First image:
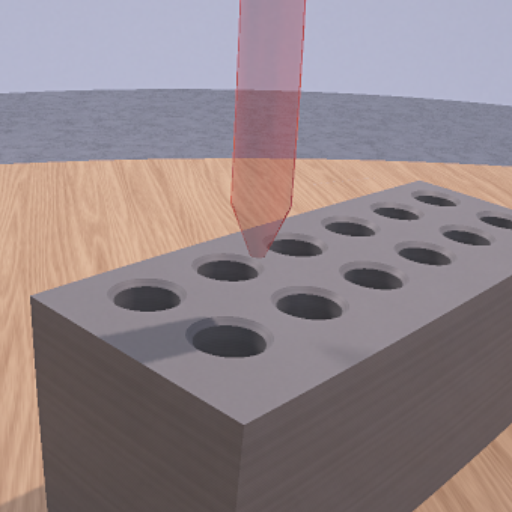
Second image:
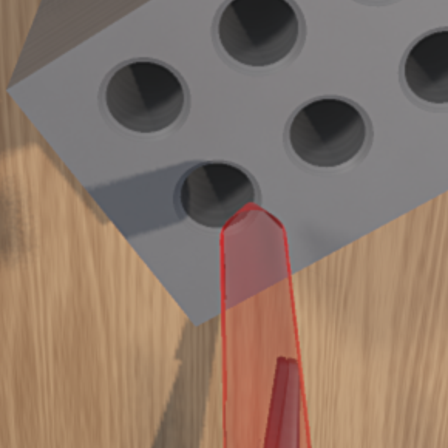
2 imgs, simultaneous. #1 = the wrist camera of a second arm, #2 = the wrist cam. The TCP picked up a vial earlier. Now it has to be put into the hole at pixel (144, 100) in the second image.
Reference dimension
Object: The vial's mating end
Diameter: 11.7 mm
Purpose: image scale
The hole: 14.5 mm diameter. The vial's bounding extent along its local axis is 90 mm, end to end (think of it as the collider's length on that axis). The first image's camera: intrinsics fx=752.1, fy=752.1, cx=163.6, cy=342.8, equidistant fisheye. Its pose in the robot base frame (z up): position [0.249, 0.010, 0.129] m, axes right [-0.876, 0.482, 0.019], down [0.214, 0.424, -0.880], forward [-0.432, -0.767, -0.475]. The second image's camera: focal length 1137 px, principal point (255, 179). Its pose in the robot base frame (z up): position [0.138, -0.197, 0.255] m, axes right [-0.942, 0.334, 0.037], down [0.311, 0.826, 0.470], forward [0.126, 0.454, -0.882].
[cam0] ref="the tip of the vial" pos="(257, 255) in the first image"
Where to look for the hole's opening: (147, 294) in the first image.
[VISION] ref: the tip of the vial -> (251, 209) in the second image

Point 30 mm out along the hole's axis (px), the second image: (135, 176)
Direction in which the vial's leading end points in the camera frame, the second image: [-0.04, -0.47, 0.88]
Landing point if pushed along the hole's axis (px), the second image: (248, 172)
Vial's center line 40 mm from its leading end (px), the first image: (270, 49)
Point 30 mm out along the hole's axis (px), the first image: (148, 158)
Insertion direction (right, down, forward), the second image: [-0.04, -0.47, 0.88]
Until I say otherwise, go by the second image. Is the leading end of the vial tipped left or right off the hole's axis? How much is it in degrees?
0 deg
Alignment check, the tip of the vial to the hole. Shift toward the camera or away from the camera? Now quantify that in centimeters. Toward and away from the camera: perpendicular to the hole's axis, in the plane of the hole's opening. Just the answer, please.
Toward, 1.46 cm
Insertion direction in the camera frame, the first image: [-0.02, 0.88, 0.47]
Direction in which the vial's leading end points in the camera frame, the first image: [-0.02, 0.88, 0.47]
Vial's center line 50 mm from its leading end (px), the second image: (263, 382)
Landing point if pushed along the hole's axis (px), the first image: (252, 321)
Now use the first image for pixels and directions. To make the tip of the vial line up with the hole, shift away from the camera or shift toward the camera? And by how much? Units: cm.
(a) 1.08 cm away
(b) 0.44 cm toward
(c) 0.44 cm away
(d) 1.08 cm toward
a
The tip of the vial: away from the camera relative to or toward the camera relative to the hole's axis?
Toward
